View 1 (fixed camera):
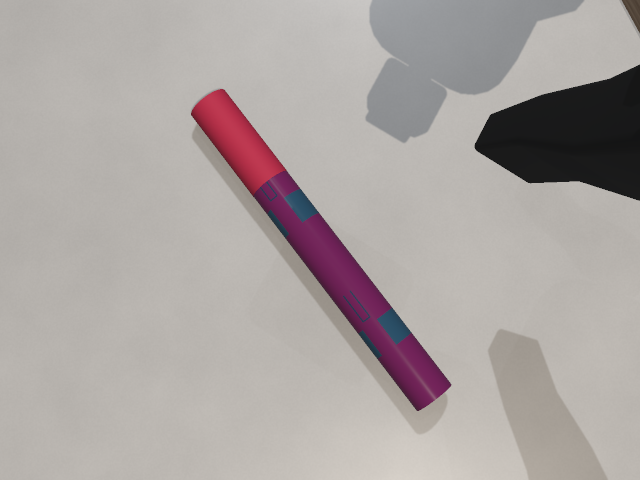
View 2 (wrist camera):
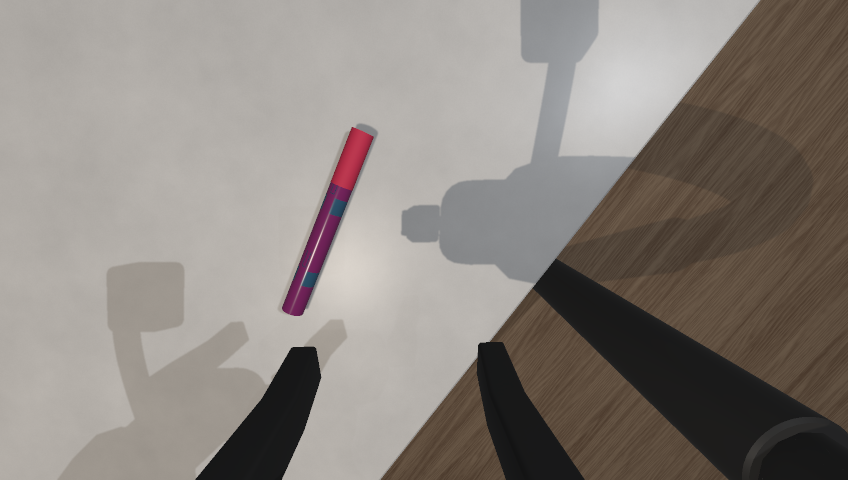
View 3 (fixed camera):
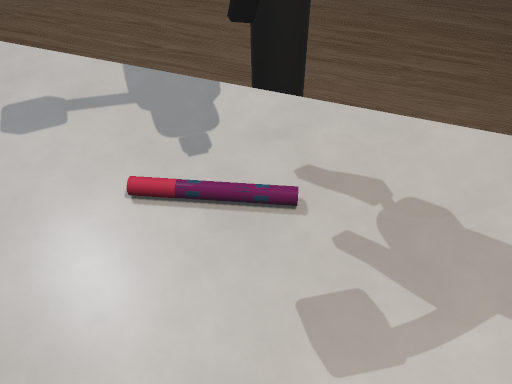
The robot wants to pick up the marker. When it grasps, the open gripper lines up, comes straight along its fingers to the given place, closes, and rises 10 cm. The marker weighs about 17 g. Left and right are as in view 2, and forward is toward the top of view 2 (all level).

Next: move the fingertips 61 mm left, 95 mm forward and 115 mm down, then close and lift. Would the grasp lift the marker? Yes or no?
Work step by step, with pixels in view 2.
Open fingertips: (265, 137) and (358, 135)
Their height above the table: 26 mm
Way in: clear.
Between the pads: nothing. They close 8 mm short of it.
Answer: No
